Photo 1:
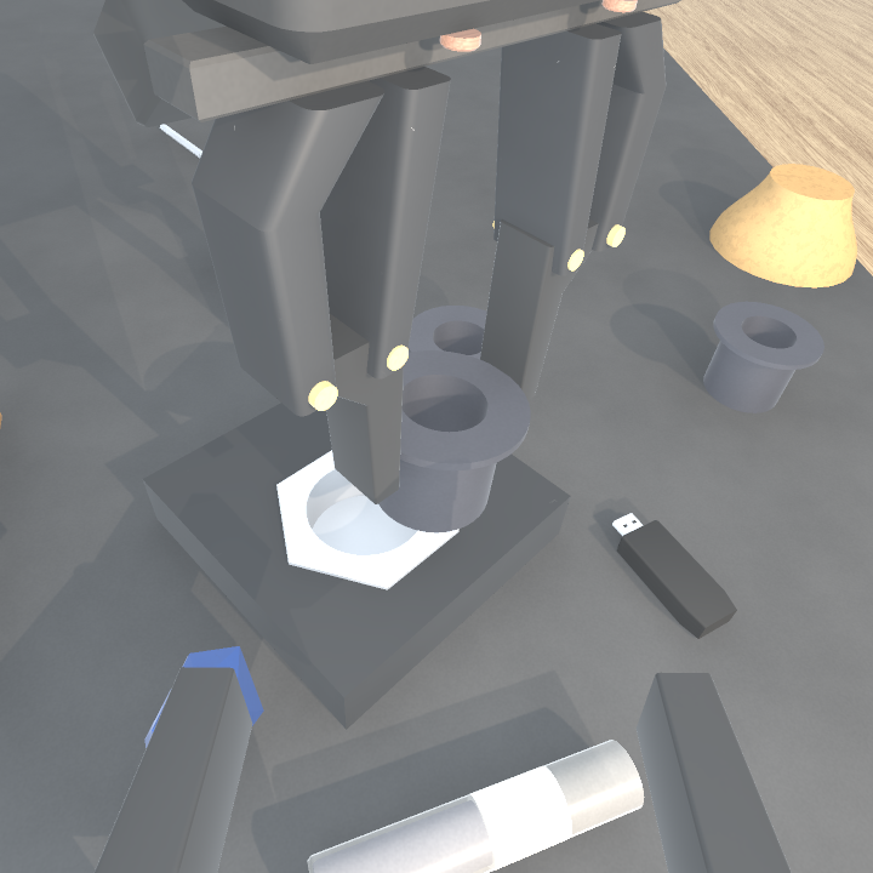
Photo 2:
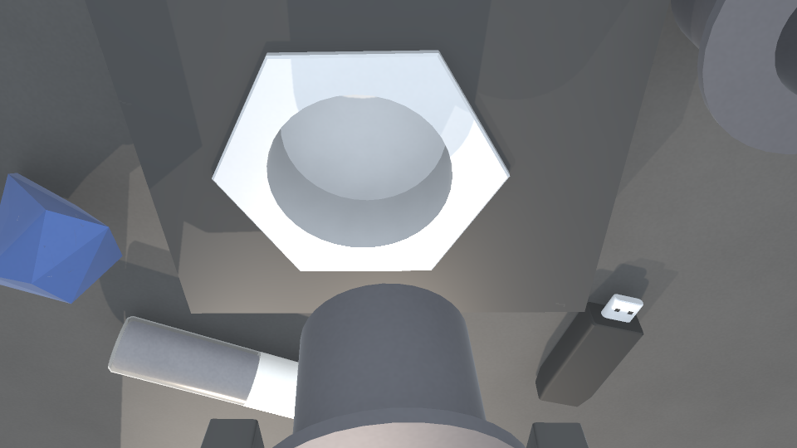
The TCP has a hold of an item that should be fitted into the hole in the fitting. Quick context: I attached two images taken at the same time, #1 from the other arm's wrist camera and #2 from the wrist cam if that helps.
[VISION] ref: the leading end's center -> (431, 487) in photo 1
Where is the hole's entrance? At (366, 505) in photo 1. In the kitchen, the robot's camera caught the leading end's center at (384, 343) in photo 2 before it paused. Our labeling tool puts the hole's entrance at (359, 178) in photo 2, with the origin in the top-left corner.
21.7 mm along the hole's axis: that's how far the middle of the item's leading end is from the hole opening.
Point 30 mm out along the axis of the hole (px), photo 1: (365, 431)
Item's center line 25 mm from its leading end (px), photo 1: (442, 412)
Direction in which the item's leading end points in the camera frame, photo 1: [-0.11, 0.73, 0.67]
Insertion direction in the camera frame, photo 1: [-0.07, 0.70, 0.71]
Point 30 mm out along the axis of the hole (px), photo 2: (348, 299)
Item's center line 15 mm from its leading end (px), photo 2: (389, 419)
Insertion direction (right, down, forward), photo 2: [0.01, -0.63, 0.78]
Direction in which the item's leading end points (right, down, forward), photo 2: [-0.05, -0.62, 0.78]
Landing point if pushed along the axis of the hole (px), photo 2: (386, 258)
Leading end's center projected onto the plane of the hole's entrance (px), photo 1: (426, 538)
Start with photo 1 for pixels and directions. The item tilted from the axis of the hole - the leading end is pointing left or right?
Left
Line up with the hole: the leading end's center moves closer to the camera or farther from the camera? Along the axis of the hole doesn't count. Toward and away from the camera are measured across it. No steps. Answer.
Farther
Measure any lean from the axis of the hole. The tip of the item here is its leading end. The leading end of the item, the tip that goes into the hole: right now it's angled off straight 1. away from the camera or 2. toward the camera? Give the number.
2
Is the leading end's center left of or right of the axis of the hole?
Right
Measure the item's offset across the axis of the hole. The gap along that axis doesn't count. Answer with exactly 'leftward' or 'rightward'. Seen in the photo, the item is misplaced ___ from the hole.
rightward
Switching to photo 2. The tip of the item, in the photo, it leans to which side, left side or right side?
left
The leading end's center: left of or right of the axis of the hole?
Right
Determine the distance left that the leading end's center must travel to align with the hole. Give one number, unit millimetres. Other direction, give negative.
+6.0
